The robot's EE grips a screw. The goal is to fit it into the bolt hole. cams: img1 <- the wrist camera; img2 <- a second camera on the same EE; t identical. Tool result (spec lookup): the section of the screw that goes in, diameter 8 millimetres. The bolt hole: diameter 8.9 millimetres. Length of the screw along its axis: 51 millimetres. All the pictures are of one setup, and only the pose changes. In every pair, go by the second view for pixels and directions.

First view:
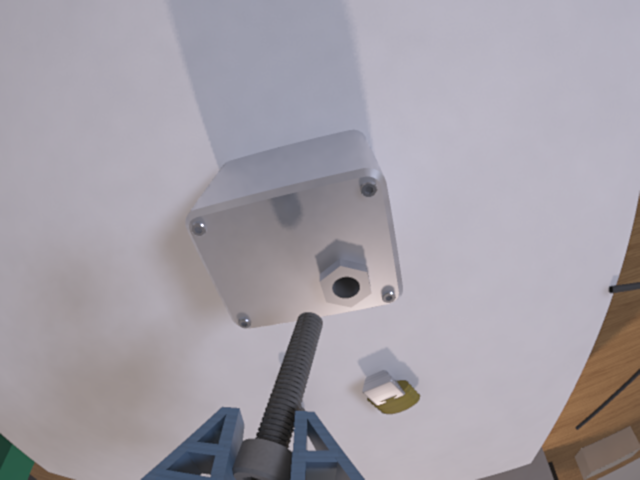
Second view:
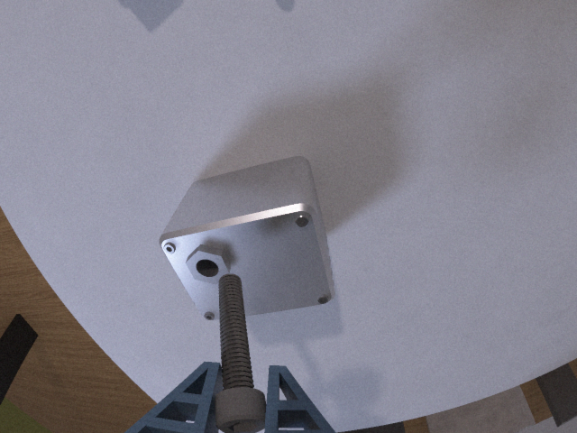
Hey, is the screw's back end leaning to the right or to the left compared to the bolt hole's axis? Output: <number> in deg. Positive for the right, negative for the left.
10

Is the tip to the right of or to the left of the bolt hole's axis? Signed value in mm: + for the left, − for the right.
-9
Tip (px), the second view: (230, 281)
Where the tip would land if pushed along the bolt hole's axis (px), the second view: (234, 261)
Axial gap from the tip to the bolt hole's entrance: 11 mm

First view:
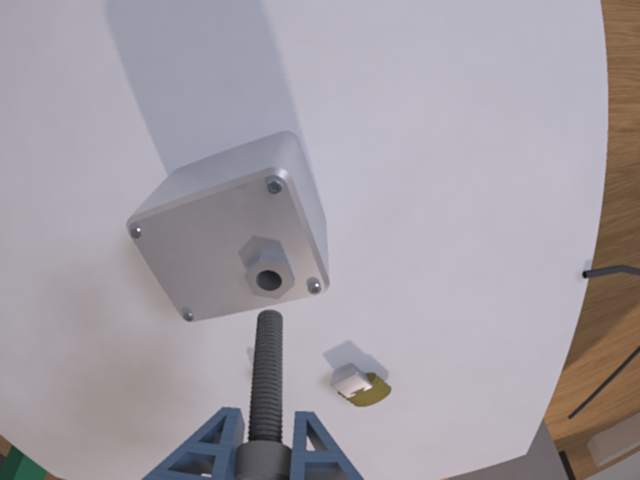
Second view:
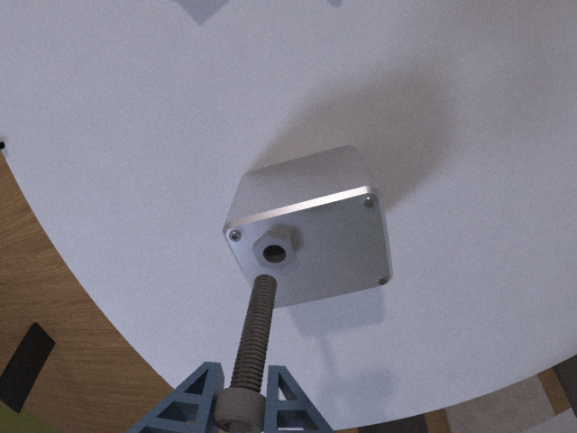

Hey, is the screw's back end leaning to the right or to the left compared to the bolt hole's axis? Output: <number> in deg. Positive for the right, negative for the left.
-3

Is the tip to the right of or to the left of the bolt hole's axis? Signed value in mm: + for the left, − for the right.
2
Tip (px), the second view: (265, 282)
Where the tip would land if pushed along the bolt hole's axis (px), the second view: (269, 251)
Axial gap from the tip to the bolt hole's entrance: 17 mm

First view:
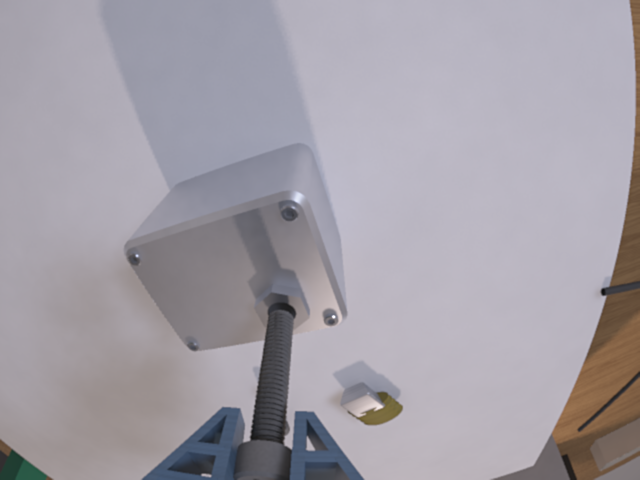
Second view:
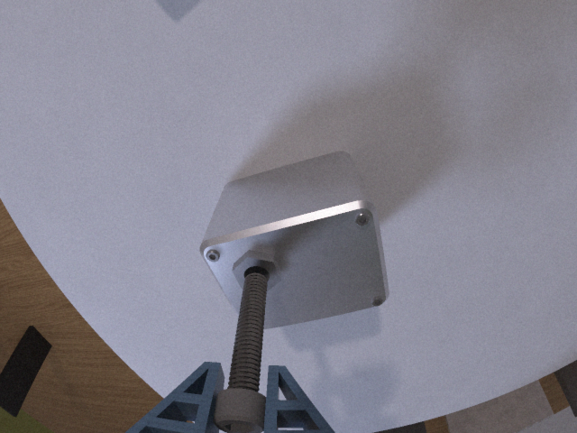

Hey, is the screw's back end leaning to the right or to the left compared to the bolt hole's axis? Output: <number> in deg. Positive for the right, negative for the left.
0

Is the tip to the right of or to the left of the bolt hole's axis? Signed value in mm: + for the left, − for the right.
0
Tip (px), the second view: (256, 281)
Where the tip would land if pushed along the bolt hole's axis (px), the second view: (256, 275)
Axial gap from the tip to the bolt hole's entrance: 3 mm

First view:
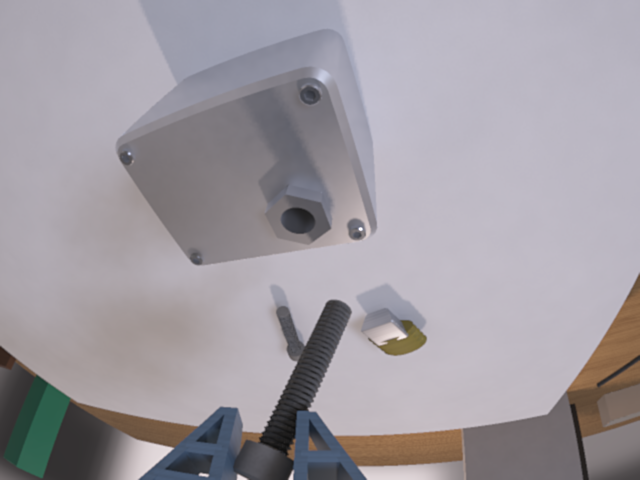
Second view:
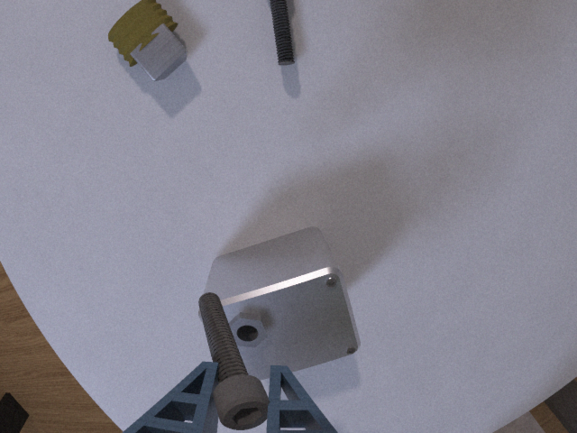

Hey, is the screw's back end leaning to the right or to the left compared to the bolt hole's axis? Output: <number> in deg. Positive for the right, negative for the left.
16

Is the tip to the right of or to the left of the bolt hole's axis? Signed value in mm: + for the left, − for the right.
16
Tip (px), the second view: (209, 301)
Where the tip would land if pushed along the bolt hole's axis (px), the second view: (212, 287)
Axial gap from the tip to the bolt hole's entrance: 9 mm

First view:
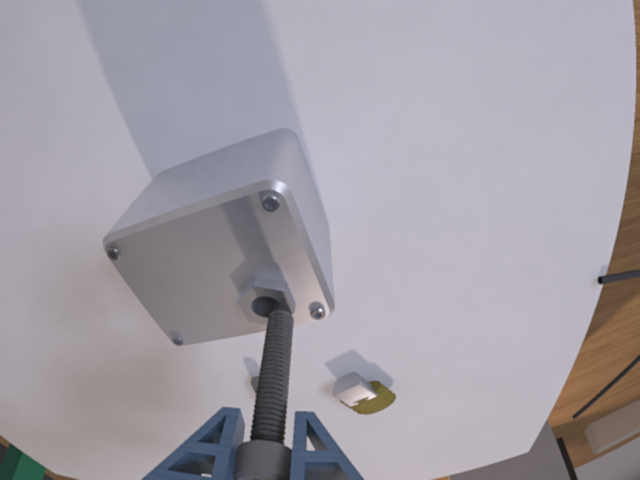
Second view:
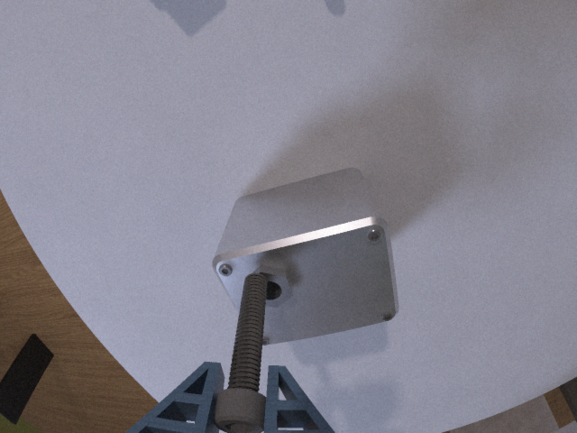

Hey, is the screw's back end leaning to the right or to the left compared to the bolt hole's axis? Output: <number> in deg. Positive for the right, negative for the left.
1

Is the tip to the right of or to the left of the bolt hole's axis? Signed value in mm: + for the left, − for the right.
5
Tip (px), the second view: (256, 281)
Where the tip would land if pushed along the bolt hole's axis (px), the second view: (256, 280)
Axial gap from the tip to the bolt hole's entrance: 0 mm

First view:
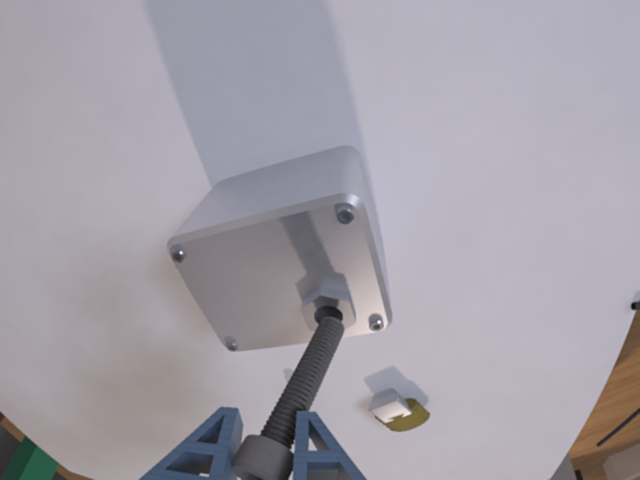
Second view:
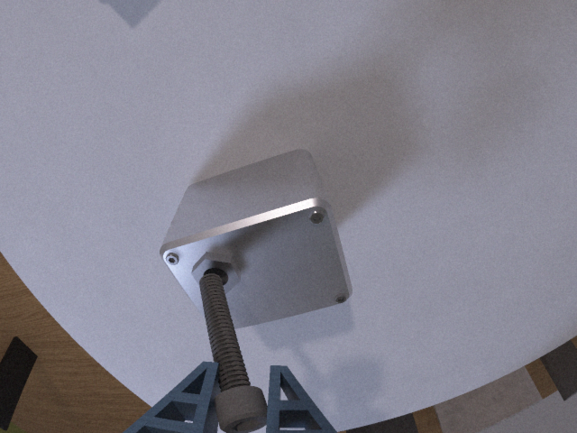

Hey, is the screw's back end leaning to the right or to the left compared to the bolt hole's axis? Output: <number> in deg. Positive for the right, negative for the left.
15

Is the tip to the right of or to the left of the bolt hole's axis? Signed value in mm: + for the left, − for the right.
2
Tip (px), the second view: (210, 281)
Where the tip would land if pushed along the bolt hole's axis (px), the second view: (211, 275)
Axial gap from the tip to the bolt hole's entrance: 3 mm
